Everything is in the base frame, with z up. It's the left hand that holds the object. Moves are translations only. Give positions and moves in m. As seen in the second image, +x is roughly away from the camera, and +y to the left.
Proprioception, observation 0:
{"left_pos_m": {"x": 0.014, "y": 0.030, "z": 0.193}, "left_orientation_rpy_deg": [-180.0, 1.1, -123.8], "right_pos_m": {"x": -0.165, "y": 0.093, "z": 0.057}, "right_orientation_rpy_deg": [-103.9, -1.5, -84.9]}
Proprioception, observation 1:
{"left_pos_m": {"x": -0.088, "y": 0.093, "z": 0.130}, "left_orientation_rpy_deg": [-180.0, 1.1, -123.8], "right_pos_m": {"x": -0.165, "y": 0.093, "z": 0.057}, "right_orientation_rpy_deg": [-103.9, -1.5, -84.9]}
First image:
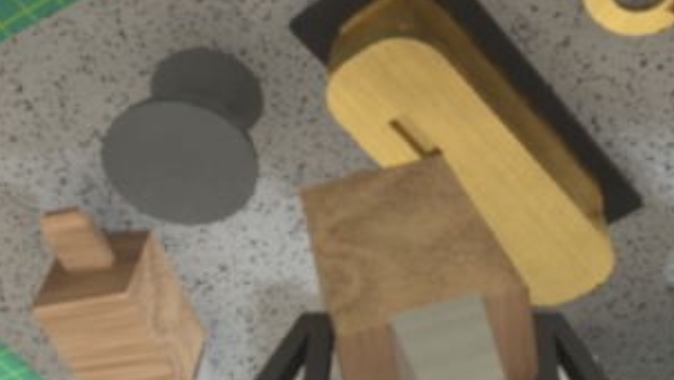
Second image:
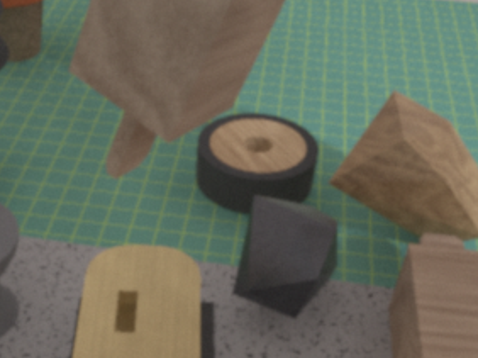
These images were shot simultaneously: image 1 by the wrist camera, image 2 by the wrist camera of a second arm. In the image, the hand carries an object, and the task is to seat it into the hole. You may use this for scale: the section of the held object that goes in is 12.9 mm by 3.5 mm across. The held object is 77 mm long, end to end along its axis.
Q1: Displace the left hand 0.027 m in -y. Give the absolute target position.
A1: {"x": -0.088, "y": 0.066, "z": 0.130}
